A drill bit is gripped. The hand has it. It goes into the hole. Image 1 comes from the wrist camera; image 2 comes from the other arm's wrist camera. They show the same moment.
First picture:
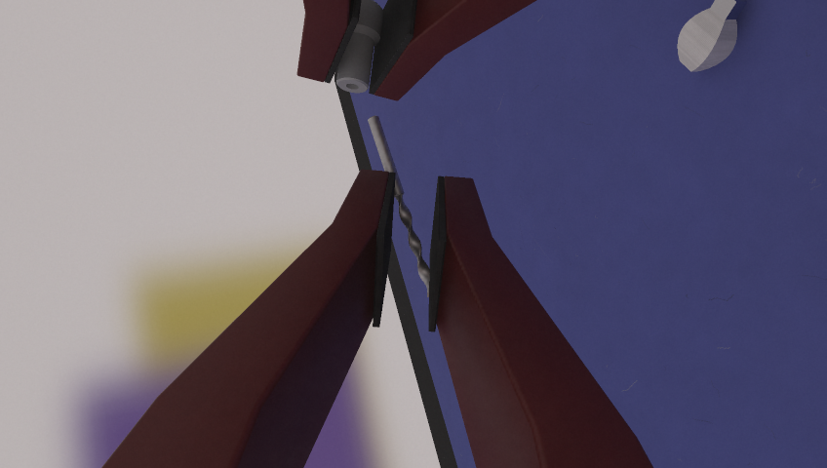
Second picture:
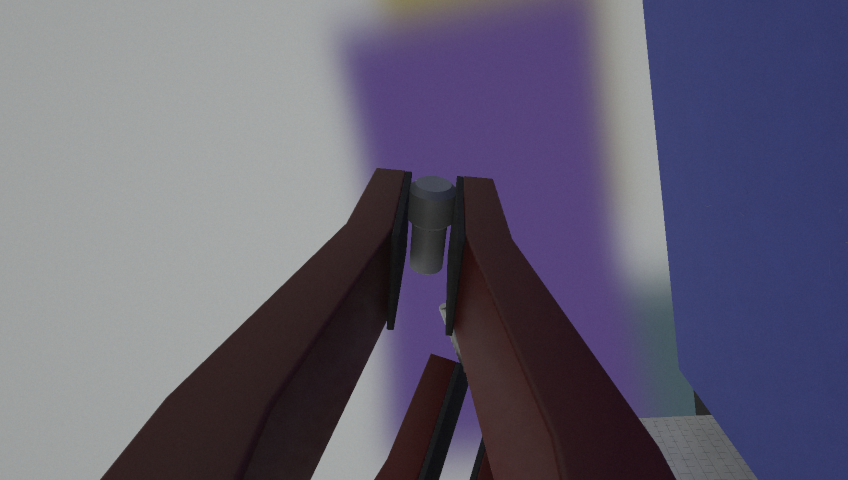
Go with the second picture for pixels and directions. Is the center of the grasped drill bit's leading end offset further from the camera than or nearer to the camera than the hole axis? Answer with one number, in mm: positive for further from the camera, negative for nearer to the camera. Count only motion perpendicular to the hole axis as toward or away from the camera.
-4
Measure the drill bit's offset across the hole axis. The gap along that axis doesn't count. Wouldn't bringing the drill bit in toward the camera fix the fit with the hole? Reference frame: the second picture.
No
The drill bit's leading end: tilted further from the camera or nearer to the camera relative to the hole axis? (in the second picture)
Further
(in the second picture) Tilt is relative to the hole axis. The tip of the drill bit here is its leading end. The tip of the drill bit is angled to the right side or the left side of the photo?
It is angled to the left side.
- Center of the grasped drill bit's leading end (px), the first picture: (372,117)
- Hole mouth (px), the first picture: (352,86)
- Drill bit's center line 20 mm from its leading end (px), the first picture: (396,188)
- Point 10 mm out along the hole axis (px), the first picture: (347,121)
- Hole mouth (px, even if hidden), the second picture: (425,265)
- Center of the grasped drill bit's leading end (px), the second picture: (443,305)
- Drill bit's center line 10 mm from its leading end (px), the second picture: (455,335)
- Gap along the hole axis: 9 mm
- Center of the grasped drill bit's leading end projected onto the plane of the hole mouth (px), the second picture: (447,277)
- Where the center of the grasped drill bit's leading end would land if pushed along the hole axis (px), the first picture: (377,85)
